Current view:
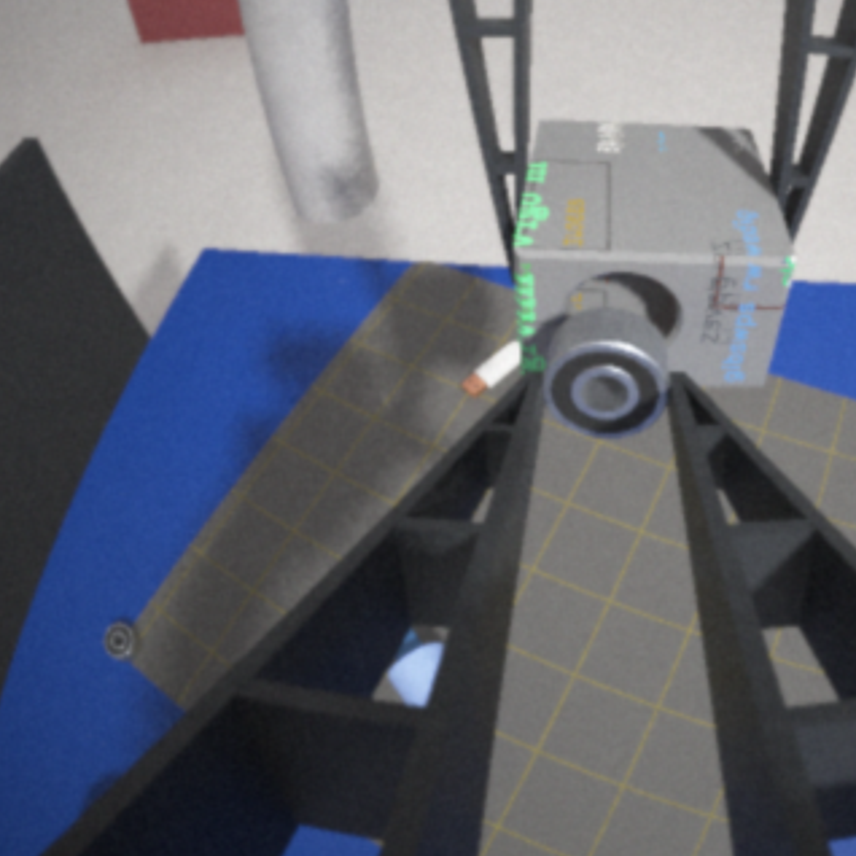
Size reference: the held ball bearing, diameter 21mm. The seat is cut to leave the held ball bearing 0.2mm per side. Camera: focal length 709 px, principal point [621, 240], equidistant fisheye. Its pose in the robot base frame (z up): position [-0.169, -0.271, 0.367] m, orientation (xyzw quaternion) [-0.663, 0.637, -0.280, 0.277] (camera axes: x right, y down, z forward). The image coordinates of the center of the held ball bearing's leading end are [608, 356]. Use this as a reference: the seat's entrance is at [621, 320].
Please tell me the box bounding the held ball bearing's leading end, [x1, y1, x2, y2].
[549, 307, 668, 401]
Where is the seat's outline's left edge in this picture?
[564, 320]
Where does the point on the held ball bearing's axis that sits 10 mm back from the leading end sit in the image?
[604, 393]
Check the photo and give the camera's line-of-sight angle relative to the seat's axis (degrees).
42
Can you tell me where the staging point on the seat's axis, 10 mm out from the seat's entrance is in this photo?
[621, 357]
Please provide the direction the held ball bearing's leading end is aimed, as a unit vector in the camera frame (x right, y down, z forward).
[0.05, -0.46, 0.89]
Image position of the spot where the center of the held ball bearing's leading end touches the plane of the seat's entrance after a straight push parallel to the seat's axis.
[608, 315]
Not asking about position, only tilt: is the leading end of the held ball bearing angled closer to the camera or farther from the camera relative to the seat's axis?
farther
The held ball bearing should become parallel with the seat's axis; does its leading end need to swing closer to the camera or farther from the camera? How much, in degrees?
8 degrees closer
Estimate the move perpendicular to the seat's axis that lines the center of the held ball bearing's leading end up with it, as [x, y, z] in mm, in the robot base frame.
[-0.1, -2.3, -1.2]
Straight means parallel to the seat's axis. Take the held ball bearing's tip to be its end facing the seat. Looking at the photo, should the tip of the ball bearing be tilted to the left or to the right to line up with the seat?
To the left.
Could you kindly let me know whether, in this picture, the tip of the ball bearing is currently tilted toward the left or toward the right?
The tip is tilted toward the right.
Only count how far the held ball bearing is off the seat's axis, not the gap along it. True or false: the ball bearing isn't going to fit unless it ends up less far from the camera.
False
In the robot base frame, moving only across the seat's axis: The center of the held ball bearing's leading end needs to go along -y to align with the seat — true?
yes
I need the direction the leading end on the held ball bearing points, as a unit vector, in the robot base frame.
[0.96, -0.02, -0.27]
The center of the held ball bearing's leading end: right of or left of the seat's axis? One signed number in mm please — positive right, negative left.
-2
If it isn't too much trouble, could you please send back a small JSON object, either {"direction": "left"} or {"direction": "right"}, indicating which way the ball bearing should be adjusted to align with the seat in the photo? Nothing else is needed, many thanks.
{"direction": "right"}
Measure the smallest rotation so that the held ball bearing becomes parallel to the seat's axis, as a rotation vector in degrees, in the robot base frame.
[1, -8, 3]
